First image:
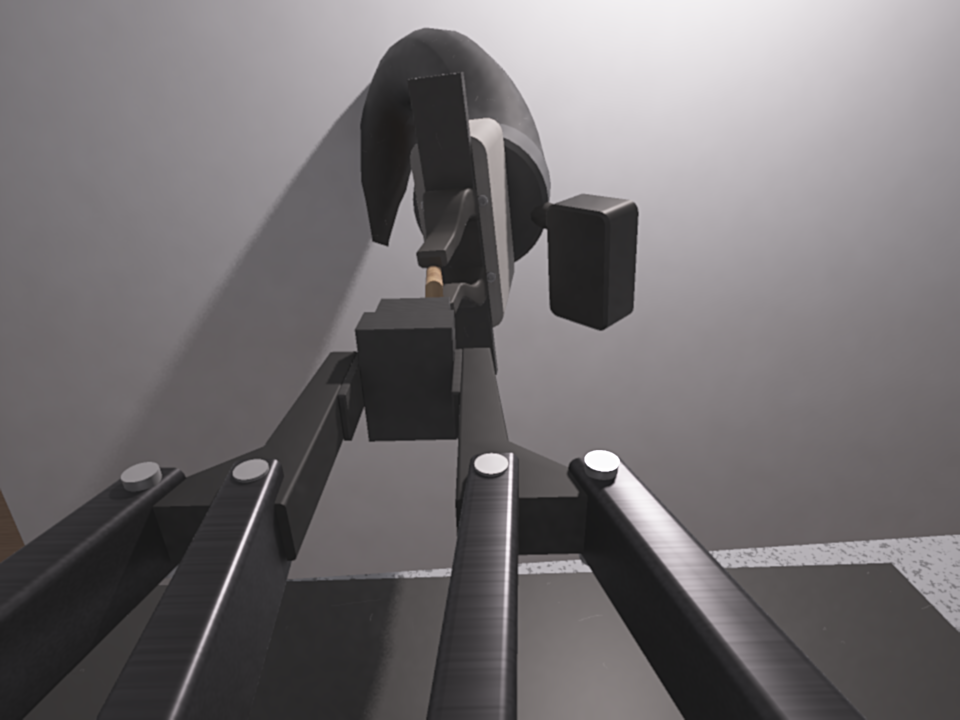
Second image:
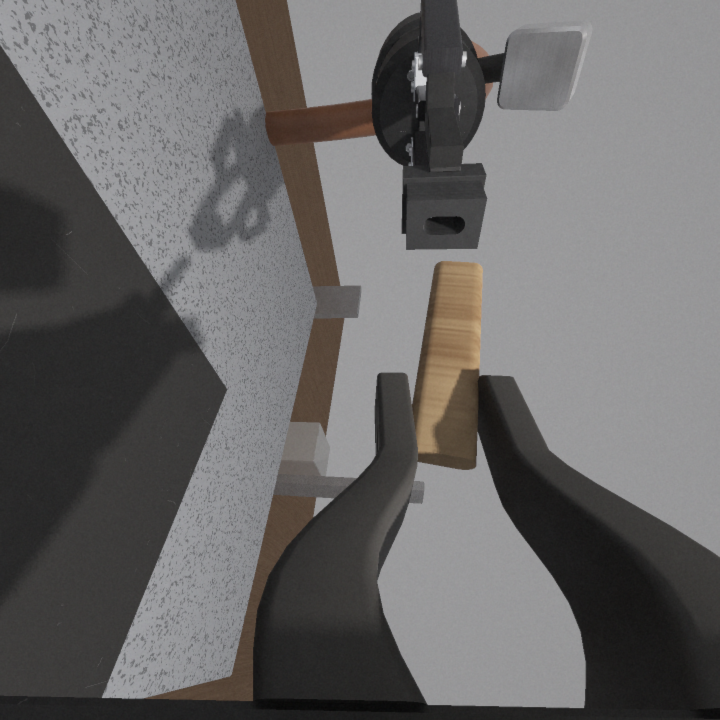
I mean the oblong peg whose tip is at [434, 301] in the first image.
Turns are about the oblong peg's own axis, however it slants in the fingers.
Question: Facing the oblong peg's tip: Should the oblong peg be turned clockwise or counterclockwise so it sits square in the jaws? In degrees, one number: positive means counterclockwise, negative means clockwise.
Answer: 7

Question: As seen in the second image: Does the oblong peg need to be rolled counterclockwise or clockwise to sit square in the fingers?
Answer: Clockwise

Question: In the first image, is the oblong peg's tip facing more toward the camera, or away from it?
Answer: Toward

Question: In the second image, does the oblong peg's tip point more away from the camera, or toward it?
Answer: Away

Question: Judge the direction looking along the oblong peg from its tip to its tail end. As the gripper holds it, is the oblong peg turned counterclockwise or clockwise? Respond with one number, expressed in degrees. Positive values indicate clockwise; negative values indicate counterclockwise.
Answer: 7
